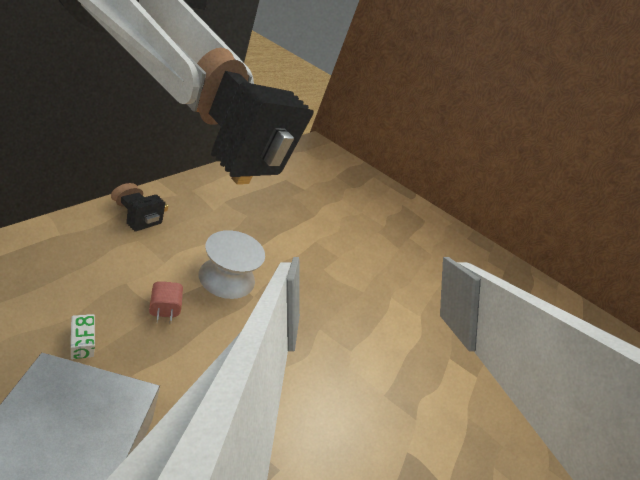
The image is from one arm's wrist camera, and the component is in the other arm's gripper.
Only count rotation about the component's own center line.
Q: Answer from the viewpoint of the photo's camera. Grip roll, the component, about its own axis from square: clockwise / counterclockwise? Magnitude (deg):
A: Clockwise, 6.6°
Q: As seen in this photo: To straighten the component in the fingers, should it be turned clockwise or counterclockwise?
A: Counterclockwise
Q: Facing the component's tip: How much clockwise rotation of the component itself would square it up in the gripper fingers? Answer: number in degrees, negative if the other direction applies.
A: -6.6
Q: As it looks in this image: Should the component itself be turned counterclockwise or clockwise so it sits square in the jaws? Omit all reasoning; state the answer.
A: Counterclockwise
